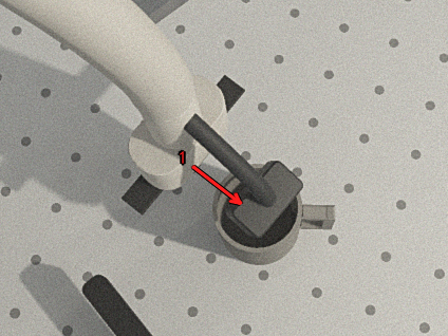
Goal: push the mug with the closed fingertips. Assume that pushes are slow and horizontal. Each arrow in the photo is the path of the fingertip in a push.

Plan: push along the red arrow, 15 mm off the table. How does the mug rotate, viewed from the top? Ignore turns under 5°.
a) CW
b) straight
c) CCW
b
